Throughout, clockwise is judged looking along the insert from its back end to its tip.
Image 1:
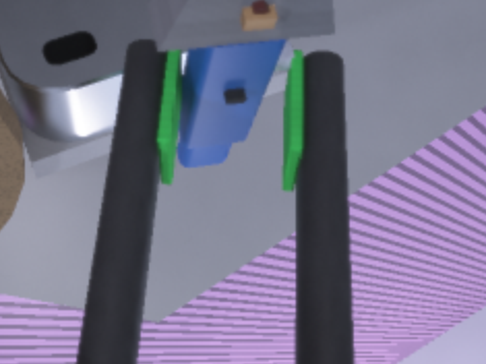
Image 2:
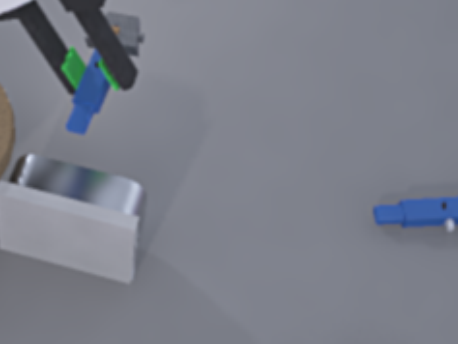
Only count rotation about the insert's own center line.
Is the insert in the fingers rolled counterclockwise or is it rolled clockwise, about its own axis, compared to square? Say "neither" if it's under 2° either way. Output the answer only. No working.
Counterclockwise
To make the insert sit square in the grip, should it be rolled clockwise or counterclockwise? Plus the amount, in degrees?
16° clockwise
